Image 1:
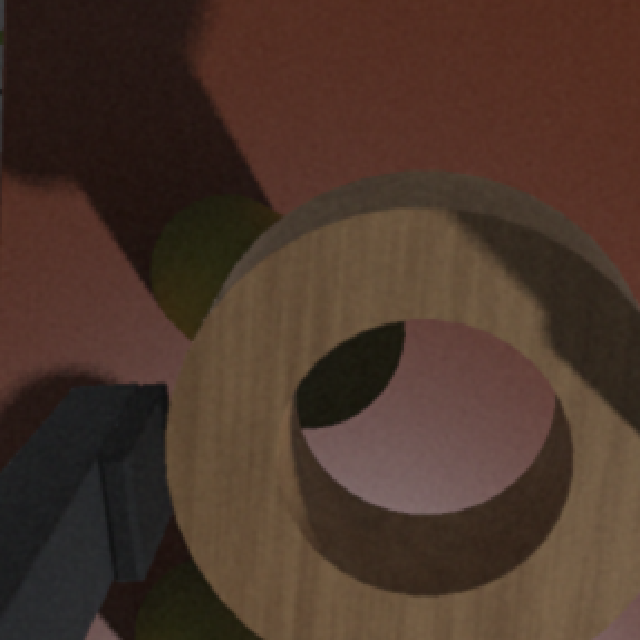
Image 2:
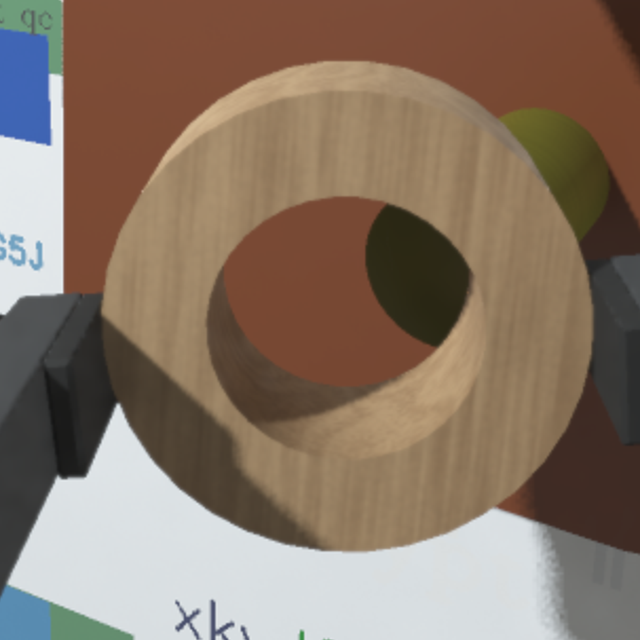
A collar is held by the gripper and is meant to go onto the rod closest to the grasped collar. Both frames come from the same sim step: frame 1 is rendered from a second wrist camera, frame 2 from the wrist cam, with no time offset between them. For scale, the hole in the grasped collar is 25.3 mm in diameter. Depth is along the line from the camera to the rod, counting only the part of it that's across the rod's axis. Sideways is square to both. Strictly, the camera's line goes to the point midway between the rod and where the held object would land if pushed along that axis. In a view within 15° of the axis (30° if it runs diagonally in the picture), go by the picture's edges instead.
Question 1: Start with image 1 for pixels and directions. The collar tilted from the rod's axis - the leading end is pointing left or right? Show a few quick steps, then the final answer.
Leading end at (424, 393)
10 mm back along its center line: (424, 435)
If it were straight, that would be at (471, 426)
The difference has a component of 43.0 px left
At about 10.2 px/mm, that's 43.0 / 10.2 = 4.2 mm
Its rear end leans asin(4.2 / 10) = 25° that way, so its leading end points right
Answer: Right
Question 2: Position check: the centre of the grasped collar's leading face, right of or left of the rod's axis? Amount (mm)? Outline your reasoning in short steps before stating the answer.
Leading end at (424, 393), rod at (320, 339)
Gap along the axis ≈ 11.8 mm
Pushed straight on, it lands at (377, 360)
Its miss has a component of 56.8 px right
Scale that way ≈ 9.01 px/mm
Offset = 56.8 / 9.01 = 6.3 mm
Answer: Right, 6.3 mm
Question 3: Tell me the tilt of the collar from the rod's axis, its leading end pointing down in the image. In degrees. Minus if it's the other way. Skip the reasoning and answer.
-3
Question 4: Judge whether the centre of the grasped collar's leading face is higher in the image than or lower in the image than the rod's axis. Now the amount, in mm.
Lower, 3.0 mm
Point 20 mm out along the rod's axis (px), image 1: (399, 397)
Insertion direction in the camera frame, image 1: [-0.39, -0.14, 0.91]
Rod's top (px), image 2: (444, 269)
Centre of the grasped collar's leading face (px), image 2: (346, 272)
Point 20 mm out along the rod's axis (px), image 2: (369, 343)
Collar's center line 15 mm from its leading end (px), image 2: (345, 329)
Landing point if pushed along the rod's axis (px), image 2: (391, 234)
